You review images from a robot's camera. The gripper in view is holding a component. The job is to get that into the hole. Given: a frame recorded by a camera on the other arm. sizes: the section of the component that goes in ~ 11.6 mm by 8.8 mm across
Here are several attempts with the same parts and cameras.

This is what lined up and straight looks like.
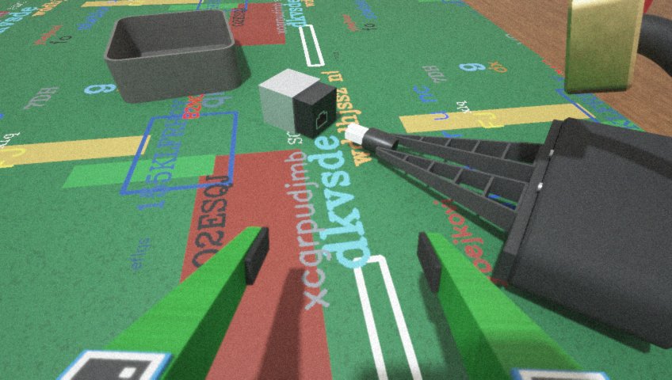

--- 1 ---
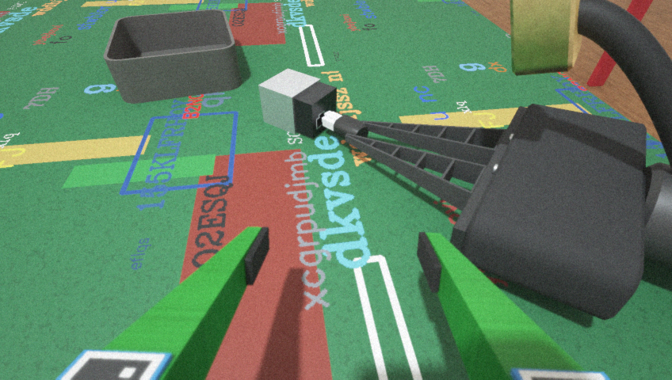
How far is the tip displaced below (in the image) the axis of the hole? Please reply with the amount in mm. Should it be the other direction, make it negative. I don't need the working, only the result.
-2.9

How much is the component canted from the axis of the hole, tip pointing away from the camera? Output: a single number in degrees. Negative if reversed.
+15

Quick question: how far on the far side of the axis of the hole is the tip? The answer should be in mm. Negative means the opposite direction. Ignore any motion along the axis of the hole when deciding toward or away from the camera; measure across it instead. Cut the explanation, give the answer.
+2.6
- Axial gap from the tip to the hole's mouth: 2.8 mm

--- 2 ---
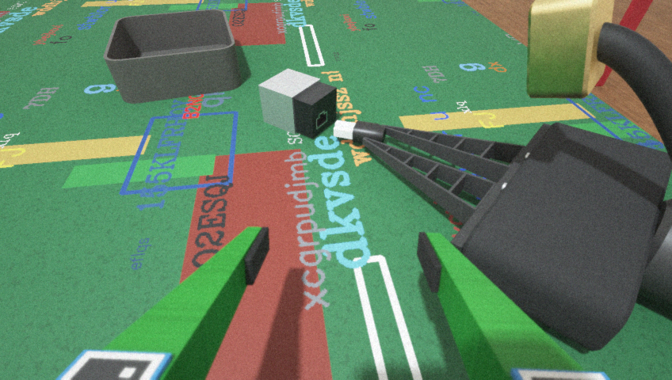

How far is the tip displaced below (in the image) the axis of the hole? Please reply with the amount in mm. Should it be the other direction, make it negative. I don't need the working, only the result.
+1.8

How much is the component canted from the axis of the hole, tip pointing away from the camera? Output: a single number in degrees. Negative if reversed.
-10

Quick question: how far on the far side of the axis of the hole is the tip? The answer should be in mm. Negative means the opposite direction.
+1.4
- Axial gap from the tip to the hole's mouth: 13.1 mm

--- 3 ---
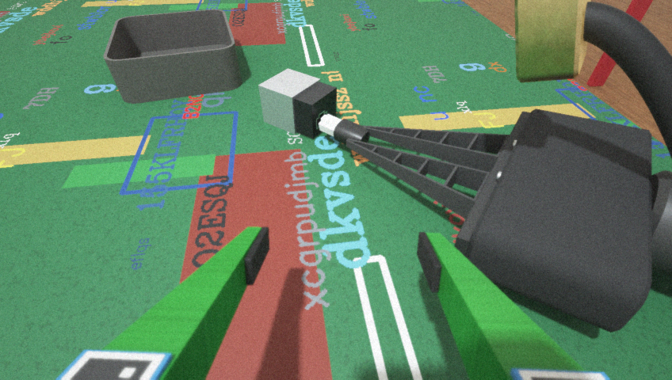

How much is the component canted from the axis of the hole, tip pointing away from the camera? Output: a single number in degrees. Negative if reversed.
+3

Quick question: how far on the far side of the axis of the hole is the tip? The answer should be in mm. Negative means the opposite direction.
-5.2
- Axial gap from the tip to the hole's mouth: 5.0 mm

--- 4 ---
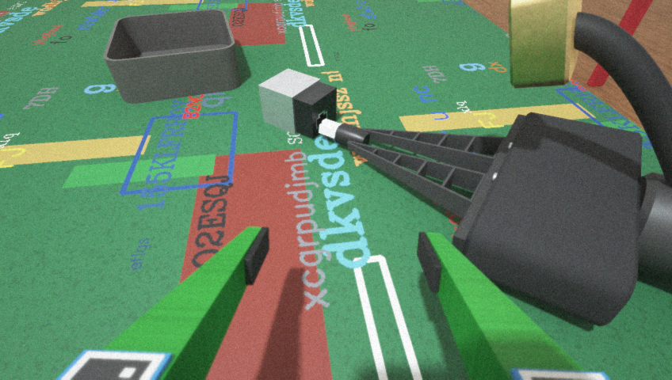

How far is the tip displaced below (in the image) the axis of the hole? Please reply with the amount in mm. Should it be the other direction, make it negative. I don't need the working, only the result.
+3.9

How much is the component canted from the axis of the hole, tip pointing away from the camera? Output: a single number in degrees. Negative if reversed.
-1

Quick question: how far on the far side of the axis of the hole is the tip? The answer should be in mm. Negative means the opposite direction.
-0.4
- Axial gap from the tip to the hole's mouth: 3.2 mm

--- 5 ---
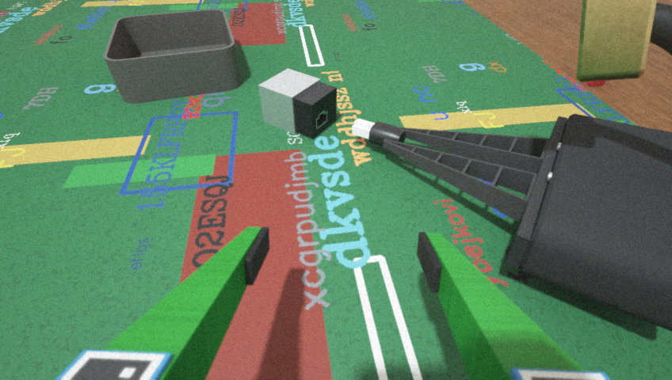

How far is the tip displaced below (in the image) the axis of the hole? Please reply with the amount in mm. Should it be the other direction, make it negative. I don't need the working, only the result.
-4.6

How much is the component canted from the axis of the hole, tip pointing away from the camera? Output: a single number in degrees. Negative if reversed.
+3

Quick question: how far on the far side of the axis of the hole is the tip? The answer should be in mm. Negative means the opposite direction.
+4.1
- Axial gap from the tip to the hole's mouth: 26.9 mm

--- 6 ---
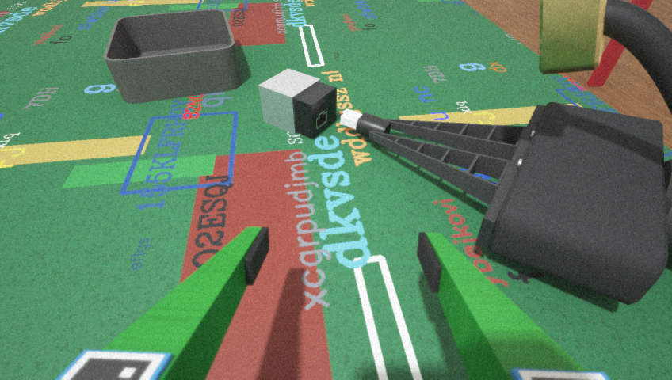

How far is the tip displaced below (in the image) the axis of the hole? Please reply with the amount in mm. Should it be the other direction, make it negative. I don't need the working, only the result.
-8.7

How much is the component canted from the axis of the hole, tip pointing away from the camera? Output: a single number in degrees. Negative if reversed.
0

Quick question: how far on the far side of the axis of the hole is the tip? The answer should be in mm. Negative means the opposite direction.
+10.9
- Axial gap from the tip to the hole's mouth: 11.7 mm

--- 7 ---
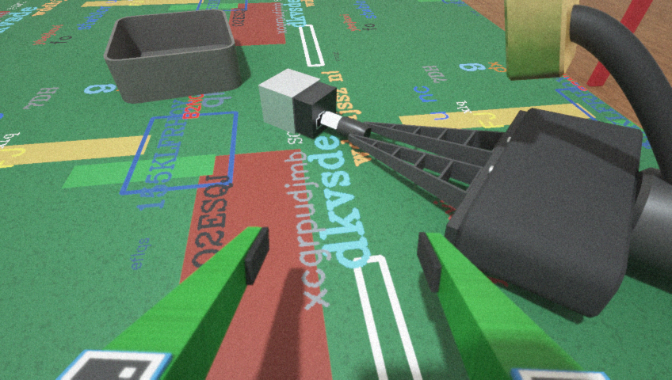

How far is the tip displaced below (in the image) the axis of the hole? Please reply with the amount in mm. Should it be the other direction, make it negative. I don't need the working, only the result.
-2.2

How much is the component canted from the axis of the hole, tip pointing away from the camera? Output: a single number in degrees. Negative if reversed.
-1

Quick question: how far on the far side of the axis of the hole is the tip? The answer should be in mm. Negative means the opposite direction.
+3.4
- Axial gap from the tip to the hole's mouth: 0.6 mm
